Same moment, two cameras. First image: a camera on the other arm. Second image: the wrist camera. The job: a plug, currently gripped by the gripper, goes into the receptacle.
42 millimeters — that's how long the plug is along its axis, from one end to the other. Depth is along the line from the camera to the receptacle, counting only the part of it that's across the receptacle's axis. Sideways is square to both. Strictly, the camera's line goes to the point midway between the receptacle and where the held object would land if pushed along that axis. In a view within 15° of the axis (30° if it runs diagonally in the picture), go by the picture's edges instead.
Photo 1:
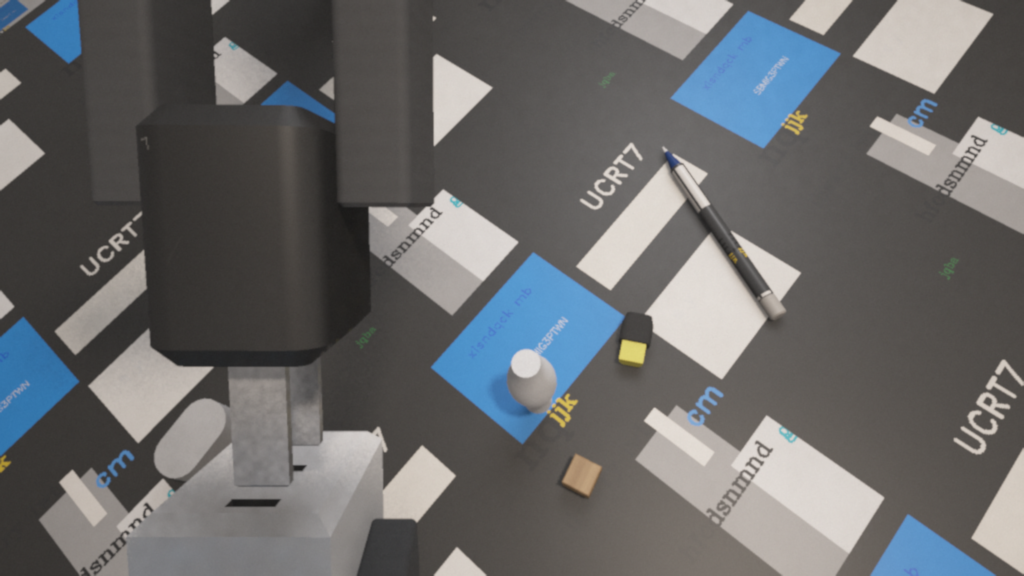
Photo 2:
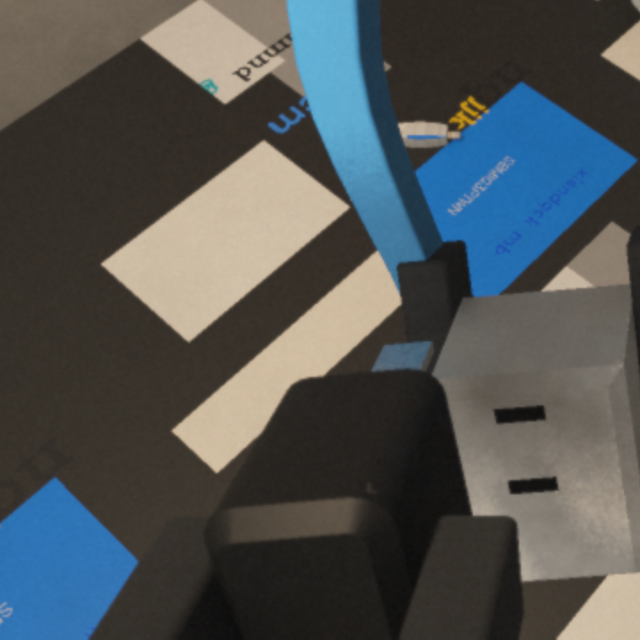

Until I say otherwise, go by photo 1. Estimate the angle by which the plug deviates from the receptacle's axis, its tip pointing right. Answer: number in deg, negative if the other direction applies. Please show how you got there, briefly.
Tip at (282, 463)
30 mm back along its center line: (272, 223)
If it were straight, that would be at (272, 223)
The difference has a component of 0.0 px right
At about 8.93 px/mm, that's 0.0 / 8.93 = 0.0 mm
Its rear end leans asin(0.0 / 30) = 0° that way
So: 0

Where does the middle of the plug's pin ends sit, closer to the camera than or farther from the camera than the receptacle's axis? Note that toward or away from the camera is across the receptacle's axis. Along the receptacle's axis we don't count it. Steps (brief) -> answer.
Photo 1: tip at (282, 463), receptacle at (269, 484)
Photo 2: tip at (419, 387), receptacle at (526, 450)
Let g be the gap along the axis, d the offset away from photo 1's camera, and s the offset to the right in photo 1
s ≈ 1.9 mm
In photo 1 it looks 2.3 mm out along the axis: 0.92 g + 0.39 d = 2.3
In photo 2 it looks -15.6 mm across the axis (right is positive): 0.65 d - 0.76 s = -15.6
Solving: g = 11.7 mm, d = -21.8 mm
So: closer

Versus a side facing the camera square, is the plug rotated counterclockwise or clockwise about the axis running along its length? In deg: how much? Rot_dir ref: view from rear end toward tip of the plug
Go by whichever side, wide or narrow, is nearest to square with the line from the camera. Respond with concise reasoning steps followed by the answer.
Across its tip, its midline runs from (257, 463) to (307, 463)
Square to the camera, that would run from (255, 466) to (309, 460)
So it's rolled about 19° clockwise
So: clockwise, 19°

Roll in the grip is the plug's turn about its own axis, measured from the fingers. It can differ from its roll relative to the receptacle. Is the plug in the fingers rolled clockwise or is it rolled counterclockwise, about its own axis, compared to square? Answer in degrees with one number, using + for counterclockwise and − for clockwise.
+6
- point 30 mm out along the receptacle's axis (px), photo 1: (260, 296)
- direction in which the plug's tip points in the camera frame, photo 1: [-0.01, 0.99, 0.13]
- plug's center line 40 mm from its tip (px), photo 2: (323, 618)
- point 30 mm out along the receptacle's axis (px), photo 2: (489, 603)
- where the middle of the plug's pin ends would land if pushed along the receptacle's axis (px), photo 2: (439, 340)
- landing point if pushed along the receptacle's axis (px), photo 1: (286, 551)
